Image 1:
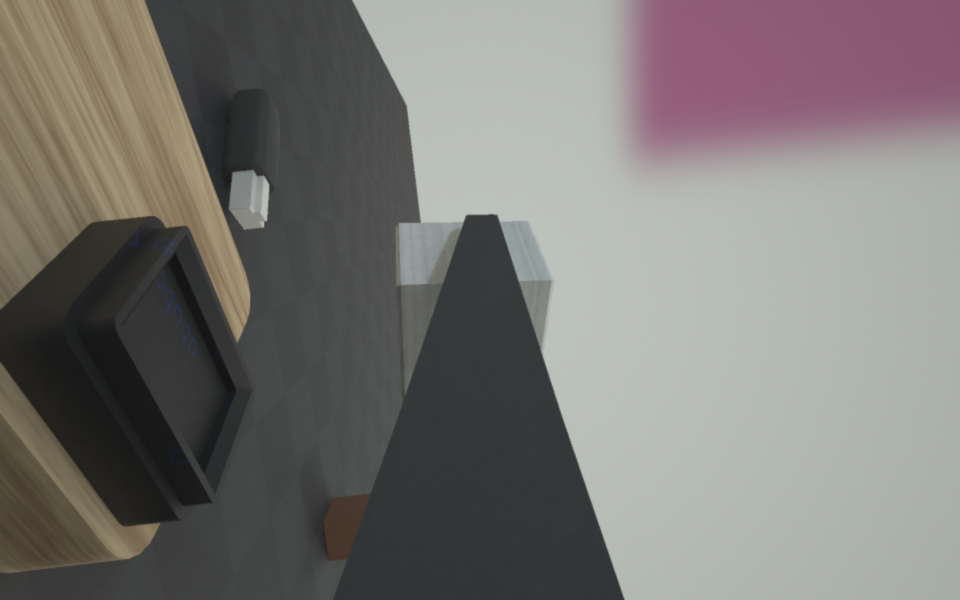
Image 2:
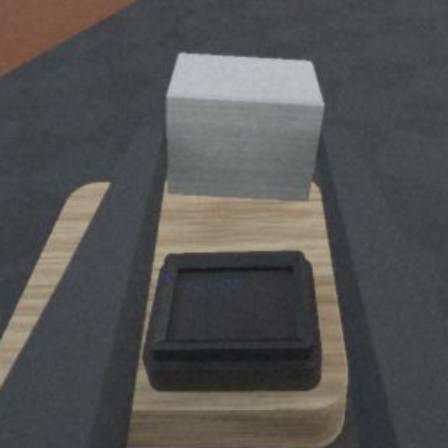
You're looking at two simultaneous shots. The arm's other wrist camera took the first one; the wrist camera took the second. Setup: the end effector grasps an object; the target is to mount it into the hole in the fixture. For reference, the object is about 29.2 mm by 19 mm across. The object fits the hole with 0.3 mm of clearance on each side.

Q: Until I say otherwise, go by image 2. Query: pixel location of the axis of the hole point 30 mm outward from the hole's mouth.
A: (221,203)

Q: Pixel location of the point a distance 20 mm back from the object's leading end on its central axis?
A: (244,93)

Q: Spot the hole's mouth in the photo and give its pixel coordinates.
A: (232,295)

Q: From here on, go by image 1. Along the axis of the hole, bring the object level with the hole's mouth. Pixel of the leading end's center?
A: (225,342)

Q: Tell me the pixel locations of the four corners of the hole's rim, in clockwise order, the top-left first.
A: (187,250), (246,389), (214,476), (134,327)

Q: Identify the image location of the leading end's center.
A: (398,323)

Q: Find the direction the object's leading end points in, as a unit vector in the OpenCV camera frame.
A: [-0.99, 0.04, -0.14]

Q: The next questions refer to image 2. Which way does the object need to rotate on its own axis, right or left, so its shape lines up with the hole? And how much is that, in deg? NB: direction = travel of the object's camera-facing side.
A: left, 1°

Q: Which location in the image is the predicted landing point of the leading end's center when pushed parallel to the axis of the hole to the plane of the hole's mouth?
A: (246,263)

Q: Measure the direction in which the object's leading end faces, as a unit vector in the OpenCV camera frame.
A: [-0.06, 0.88, 0.48]

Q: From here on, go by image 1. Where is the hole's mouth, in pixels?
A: (200,363)

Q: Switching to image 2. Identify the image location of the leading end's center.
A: (238,171)

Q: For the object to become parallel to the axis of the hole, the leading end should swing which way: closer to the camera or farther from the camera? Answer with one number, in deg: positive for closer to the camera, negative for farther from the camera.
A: -2

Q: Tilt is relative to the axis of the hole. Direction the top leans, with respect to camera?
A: Away from the camera.

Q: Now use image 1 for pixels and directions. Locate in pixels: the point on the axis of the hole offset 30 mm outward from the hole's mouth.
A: (391,342)

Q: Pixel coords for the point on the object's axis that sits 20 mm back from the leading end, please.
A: (511,318)

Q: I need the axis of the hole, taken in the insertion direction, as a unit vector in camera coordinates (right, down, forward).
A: [-0.99, 0.11, -0.02]

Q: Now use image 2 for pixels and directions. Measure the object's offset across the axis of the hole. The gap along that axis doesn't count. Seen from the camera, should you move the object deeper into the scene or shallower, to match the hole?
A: Shallower

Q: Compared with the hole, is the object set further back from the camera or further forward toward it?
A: Further back
